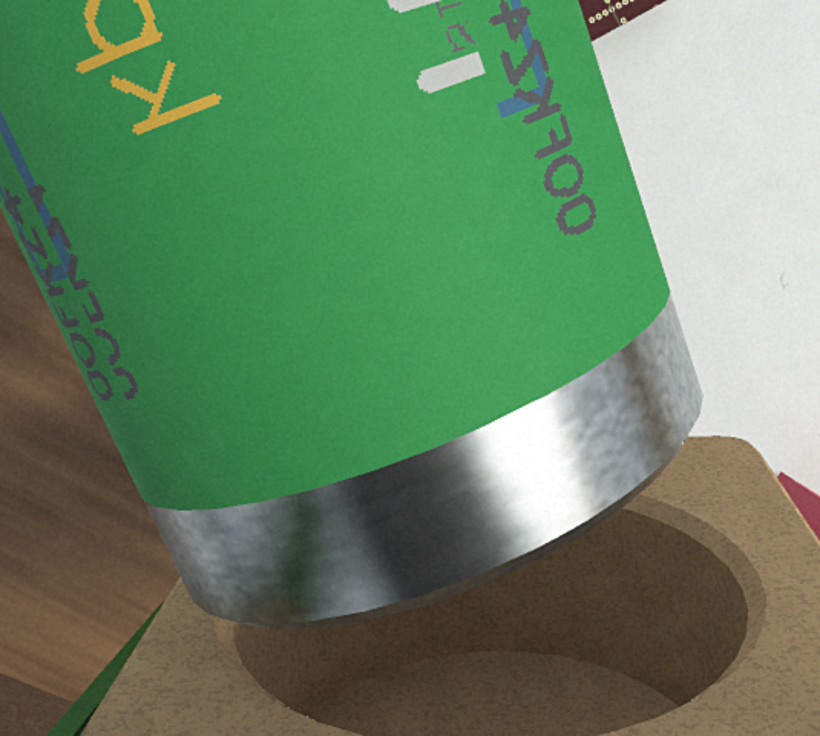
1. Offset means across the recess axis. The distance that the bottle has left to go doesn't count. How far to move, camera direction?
10 mm away from the camera.
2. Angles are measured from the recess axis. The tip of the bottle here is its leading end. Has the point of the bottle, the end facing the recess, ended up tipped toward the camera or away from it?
Toward the camera
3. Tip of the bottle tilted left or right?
Right
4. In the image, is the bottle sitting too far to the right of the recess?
No
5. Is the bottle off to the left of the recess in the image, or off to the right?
It's off to the left.
